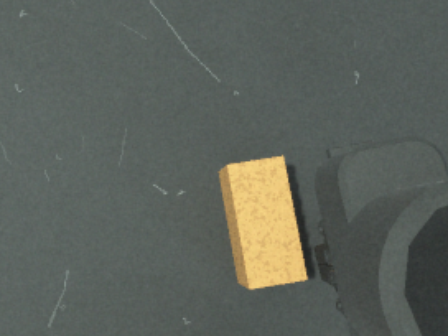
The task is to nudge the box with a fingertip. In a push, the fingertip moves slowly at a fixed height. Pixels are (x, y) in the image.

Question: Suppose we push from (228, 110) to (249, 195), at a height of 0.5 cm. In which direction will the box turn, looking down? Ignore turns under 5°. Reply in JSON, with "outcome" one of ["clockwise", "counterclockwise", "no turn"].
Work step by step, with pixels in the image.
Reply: In the image, it goes mostly down.
The center of mass is at (259, 222). Projected to the push's height, it's at (254, 222).
The push's line passes through the center of mass.
Pushing down, through the center of mass, slides it with almost no turn.
Answer: {"outcome": "no turn"}
